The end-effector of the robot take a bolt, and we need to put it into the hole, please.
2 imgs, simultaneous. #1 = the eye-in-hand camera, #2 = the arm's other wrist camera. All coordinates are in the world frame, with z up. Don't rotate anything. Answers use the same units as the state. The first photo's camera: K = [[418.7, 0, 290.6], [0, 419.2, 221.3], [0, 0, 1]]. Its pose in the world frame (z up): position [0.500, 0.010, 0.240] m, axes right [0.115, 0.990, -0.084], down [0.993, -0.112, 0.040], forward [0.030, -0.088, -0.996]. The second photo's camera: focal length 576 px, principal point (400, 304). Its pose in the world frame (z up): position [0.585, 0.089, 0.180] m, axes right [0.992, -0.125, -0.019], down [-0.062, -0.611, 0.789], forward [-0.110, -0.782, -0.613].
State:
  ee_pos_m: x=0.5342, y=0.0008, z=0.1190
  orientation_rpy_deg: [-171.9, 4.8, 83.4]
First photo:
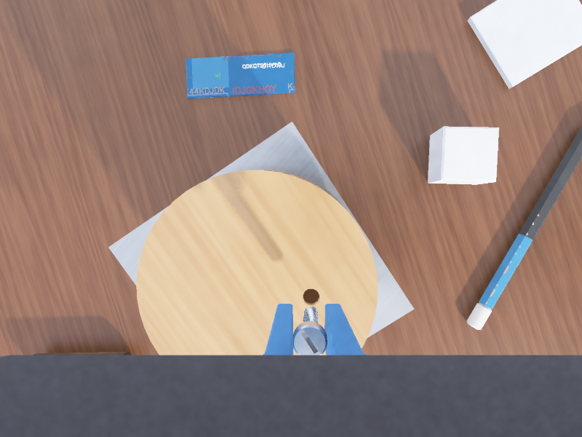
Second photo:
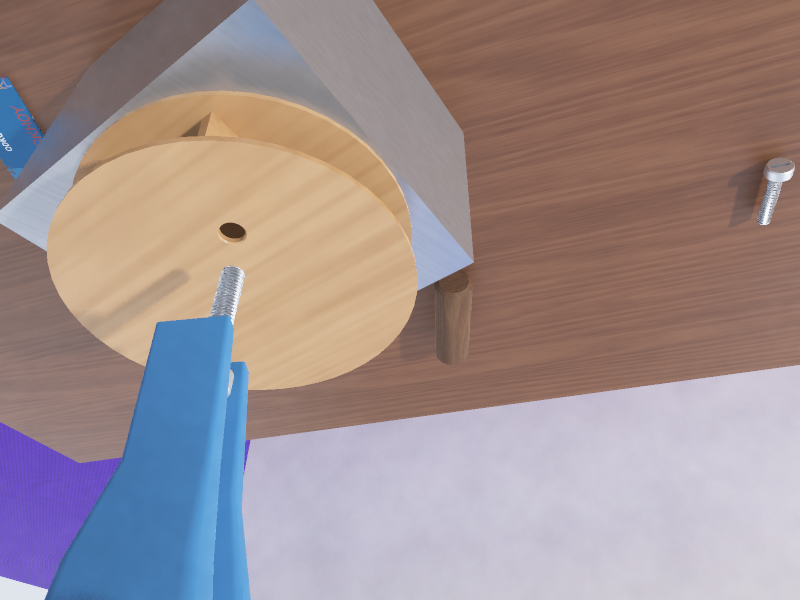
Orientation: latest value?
[-171.9, 4.8, 83.4]
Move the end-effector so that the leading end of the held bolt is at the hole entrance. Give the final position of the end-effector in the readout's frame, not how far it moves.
x=0.5313, y=0.0007, z=0.1068
